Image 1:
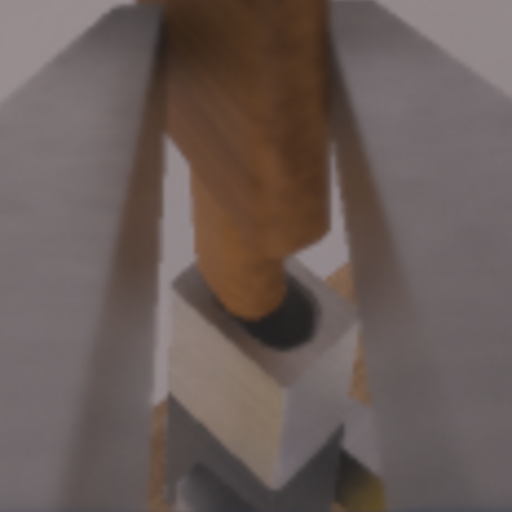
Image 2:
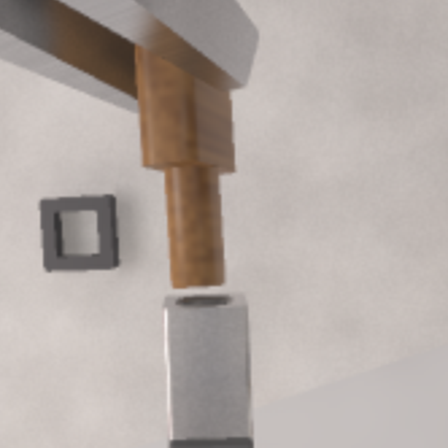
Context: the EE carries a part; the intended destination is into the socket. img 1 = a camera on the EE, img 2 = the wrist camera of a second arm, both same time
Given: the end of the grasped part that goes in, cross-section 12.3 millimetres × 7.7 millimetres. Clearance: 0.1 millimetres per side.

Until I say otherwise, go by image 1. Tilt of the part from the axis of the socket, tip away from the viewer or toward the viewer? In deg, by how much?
Toward, 2.4 degrees
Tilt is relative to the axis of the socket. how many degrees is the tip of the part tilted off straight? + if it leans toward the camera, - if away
+2.4°
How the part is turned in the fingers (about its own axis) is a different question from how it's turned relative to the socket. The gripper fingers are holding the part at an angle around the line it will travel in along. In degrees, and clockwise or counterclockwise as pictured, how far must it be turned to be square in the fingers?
29.5 degrees, clockwise
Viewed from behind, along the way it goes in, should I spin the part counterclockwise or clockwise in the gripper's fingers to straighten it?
clockwise
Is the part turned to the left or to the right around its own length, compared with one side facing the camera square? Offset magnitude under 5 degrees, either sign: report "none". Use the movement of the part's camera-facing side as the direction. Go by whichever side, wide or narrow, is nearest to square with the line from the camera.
Right
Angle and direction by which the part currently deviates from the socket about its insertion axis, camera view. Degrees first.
16.2° clockwise
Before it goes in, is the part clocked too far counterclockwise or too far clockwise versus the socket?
clockwise
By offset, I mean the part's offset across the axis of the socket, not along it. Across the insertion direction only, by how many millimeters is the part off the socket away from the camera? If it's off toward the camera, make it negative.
+1.3 mm
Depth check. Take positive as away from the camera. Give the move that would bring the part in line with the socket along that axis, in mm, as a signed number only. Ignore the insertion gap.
-1.3
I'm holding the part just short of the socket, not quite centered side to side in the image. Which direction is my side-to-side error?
Leftward.
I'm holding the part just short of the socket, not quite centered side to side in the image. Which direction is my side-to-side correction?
Rightward.
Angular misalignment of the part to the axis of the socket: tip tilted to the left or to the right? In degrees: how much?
Right, 4.8 degrees
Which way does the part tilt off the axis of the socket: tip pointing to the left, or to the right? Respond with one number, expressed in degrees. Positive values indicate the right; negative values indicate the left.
4.8
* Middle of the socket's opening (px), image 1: (264, 299)
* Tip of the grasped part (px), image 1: (240, 275)
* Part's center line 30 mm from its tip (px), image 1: (229, 83)
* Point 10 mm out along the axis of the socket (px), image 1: (269, 244)
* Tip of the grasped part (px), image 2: (199, 286)
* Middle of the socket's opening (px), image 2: (204, 300)
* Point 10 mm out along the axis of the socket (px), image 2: (202, 239)
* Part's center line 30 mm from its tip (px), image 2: (187, 105)
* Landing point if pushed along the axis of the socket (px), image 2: (199, 298)
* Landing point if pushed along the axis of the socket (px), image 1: (239, 286)
